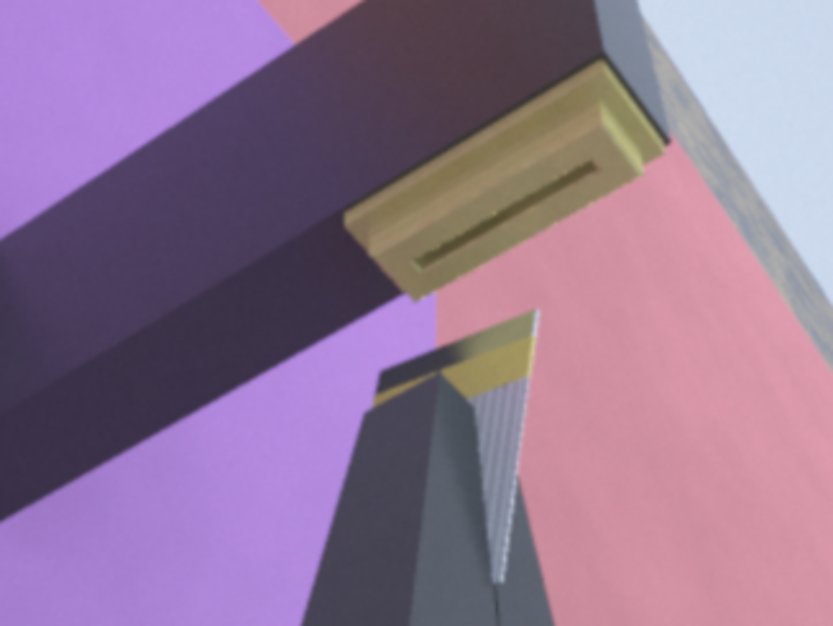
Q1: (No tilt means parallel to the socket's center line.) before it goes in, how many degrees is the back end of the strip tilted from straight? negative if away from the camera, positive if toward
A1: -5°
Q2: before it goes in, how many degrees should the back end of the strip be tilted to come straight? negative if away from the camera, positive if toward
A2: +5°
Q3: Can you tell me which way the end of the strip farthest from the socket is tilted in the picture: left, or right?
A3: Left
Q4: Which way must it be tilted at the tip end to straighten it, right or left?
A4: left
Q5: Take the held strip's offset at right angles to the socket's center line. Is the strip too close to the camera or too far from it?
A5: Too far
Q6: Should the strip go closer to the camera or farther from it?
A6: Closer
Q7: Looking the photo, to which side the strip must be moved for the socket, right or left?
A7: Right
